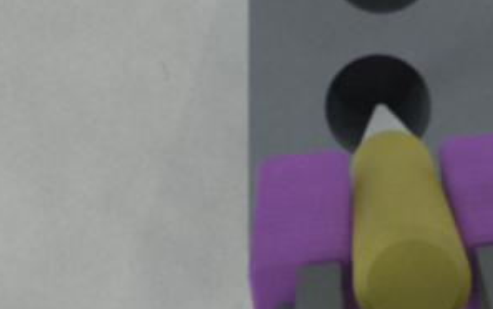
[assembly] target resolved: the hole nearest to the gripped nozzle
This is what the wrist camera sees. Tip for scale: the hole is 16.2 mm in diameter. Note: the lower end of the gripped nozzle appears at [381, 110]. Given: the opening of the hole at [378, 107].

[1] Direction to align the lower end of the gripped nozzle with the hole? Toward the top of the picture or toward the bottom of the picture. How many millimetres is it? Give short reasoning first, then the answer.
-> Tip at [381, 110], hole at [378, 107]
Gap along the axis ≈ 0.1 mm
Pushed straight in, it lands at [381, 110]
Its miss has a component of 2.7 px toward the bottom of the picture
Scale that way ≈ 6.58 px/mm
Offset = 2.7 / 6.58 = 0.4 mm
So: 0.4 mm up
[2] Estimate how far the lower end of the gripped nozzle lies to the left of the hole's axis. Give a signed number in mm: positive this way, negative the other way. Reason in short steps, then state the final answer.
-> Tip at [381, 110], hole at [378, 107]
Gap along the axis ≈ 0.1 mm
Pushed straight in, it lands at [381, 110]
Its miss has a component of 3.1 px to the right
Scale that way ≈ 6.61 px/mm
Offset = 3.1 / 6.61 = 0.5 mm
So: -0.5
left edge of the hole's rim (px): [324, 107]
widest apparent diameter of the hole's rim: 107 px
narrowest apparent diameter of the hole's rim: 106 px
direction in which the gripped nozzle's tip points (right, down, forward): [-0.01, -0.22, 0.97]
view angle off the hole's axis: 8°
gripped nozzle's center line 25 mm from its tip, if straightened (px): [385, 136]
